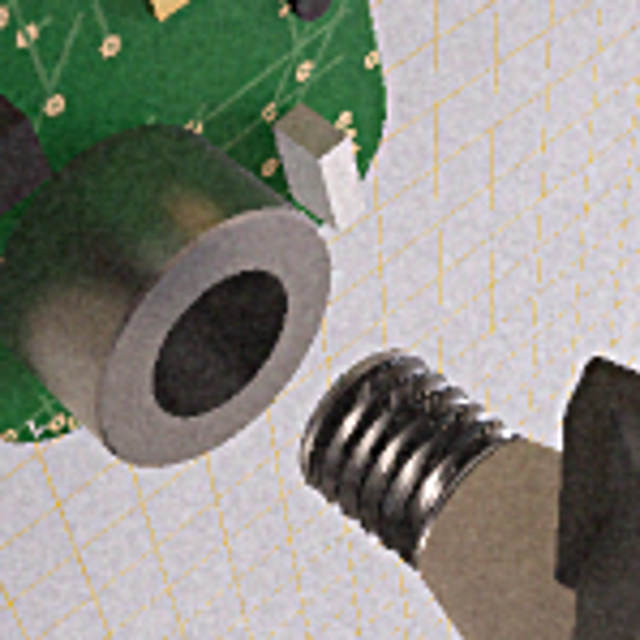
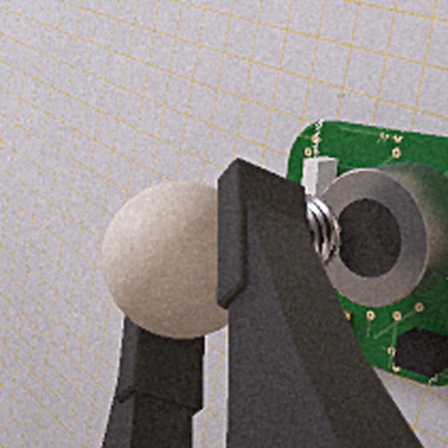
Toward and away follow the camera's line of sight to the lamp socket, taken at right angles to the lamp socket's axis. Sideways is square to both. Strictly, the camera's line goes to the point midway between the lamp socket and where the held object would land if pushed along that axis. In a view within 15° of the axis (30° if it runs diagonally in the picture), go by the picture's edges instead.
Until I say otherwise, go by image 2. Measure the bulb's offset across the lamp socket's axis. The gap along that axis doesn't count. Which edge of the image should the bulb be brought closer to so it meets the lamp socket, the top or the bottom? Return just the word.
bottom

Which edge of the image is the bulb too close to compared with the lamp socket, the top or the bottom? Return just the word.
top

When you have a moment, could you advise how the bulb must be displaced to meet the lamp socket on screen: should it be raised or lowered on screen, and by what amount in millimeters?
Lowered, 3.6 mm

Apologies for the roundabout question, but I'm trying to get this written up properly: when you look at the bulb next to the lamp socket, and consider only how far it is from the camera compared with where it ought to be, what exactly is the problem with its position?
It's too far from the camera

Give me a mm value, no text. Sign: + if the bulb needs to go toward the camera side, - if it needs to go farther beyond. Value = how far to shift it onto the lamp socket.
2.2

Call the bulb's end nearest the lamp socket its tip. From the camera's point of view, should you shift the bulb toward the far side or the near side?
The near side
